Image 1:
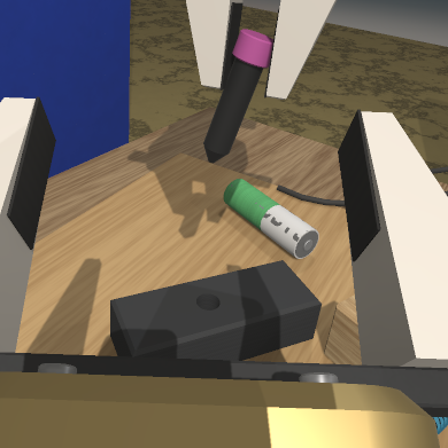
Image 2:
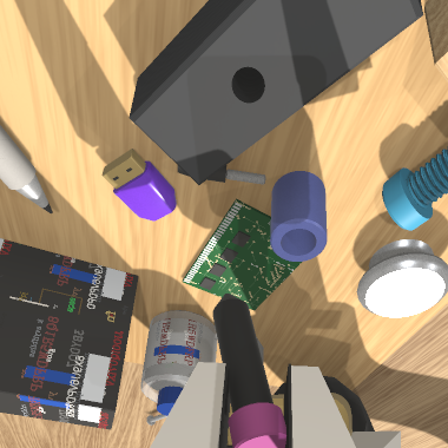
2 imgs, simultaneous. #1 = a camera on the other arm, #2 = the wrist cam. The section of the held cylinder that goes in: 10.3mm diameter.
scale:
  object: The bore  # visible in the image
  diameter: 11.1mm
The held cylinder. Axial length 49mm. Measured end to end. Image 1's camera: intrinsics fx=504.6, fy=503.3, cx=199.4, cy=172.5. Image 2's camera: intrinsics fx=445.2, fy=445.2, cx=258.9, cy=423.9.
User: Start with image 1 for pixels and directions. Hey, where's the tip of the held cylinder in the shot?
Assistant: [210, 161]
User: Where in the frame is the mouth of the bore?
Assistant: [208, 301]
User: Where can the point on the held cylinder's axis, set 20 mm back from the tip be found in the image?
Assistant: [229, 113]
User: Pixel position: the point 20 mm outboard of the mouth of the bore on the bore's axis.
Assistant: [211, 267]
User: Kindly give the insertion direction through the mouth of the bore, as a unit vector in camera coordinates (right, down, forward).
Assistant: [-0.08, 0.88, 0.47]
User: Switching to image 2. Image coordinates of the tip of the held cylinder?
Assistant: [227, 296]
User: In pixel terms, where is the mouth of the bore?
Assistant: [248, 85]
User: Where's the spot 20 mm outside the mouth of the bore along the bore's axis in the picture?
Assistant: [245, 126]
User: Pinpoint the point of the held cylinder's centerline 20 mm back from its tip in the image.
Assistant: [239, 351]
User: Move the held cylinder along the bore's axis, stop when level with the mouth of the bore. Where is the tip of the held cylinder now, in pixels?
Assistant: [240, 117]
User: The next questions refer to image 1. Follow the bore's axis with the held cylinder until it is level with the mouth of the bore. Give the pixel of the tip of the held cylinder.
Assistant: [196, 315]
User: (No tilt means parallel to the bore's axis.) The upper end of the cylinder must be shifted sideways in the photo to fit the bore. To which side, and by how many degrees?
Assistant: Left, 14°
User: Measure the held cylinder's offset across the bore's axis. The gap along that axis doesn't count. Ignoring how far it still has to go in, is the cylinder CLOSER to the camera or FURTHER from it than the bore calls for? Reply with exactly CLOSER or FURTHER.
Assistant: CLOSER
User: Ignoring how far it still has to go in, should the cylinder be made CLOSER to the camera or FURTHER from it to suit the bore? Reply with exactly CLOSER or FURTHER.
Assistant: FURTHER
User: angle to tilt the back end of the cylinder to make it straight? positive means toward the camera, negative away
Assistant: +3°
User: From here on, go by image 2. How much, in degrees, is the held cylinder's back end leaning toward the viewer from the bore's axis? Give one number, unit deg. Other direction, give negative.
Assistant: 7
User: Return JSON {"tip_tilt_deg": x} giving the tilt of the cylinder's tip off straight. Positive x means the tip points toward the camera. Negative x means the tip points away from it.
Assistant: {"tip_tilt_deg": -7}
